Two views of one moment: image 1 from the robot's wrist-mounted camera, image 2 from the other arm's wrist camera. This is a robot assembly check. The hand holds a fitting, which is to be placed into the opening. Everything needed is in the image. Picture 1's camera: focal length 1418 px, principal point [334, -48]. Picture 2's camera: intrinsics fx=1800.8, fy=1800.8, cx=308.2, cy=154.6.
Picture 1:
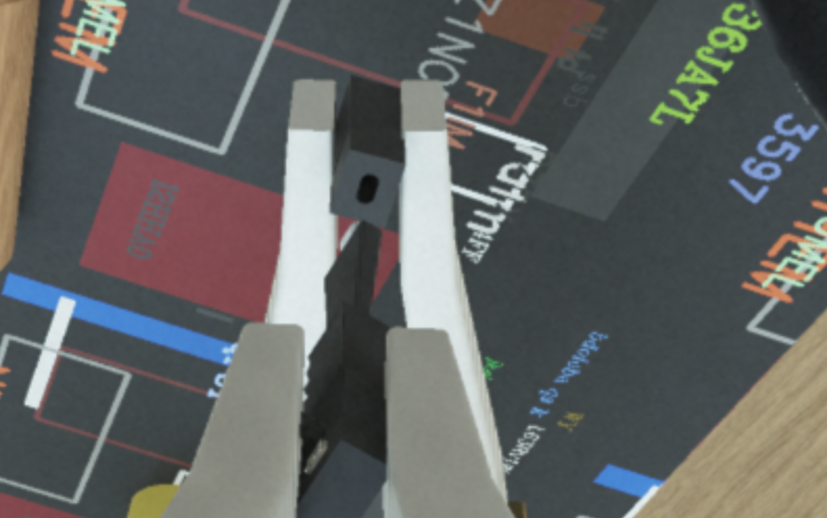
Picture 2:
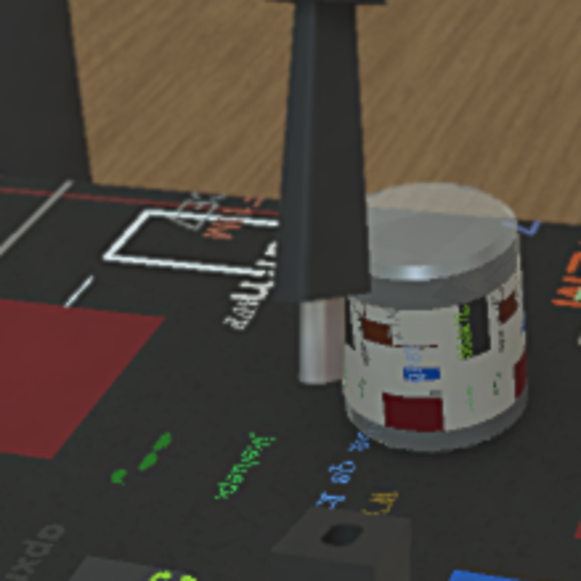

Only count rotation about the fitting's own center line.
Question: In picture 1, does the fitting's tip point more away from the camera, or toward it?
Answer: away

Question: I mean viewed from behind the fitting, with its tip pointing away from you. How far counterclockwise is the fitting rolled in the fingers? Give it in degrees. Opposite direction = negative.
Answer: -29
